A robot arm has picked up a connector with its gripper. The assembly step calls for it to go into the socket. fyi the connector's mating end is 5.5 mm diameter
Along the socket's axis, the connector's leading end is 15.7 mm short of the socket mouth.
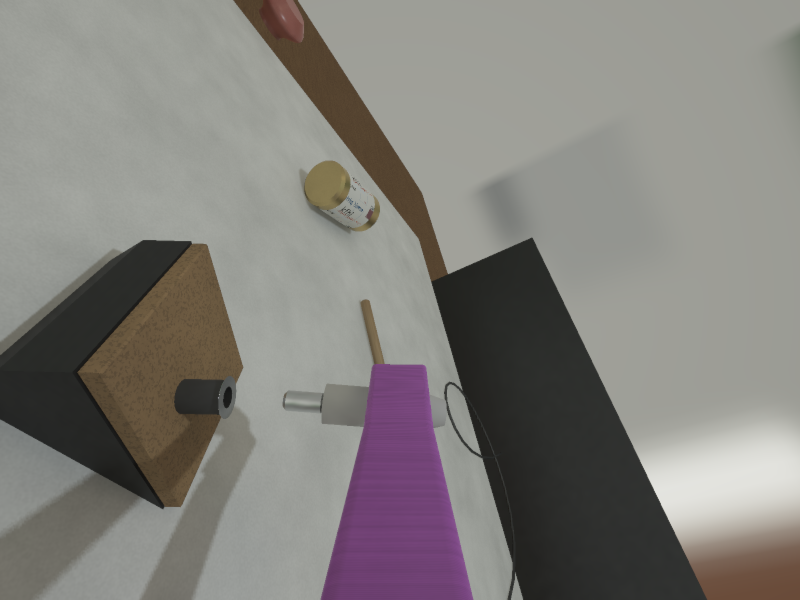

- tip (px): (284, 400)
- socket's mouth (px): (227, 397)
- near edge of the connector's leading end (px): (282, 400)
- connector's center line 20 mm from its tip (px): (357, 406)
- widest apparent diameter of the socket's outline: 22 px
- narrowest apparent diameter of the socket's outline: 9 px
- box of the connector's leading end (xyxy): [282, 393, 286, 407]
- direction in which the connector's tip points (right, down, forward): [-1.00, -0.09, -0.04]
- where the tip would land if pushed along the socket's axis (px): (226, 398)

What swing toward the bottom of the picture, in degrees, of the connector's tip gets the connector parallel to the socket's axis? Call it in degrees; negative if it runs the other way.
3

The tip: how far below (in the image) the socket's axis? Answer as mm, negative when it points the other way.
0.4

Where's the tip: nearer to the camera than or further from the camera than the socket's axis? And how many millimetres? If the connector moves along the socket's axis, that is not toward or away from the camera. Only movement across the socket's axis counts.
0.5 mm nearer

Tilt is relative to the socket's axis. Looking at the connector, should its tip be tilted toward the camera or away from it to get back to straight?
away
